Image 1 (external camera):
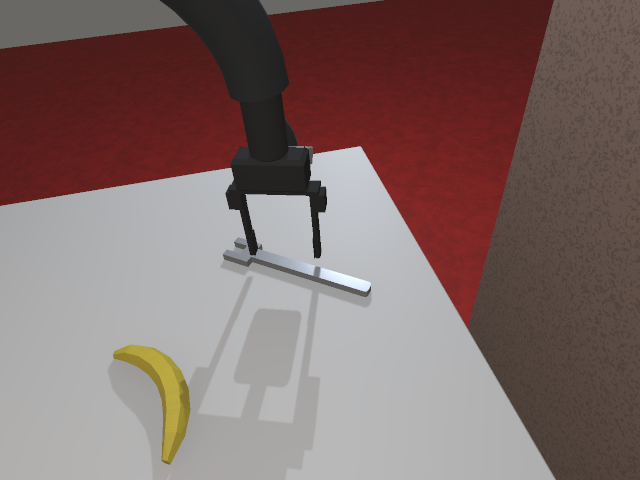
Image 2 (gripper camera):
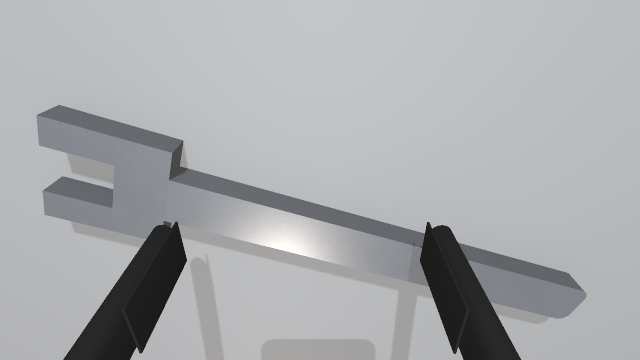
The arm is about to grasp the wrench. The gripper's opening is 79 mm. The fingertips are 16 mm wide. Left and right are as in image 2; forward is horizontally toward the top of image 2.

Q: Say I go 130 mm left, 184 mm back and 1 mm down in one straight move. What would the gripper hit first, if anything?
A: The banana
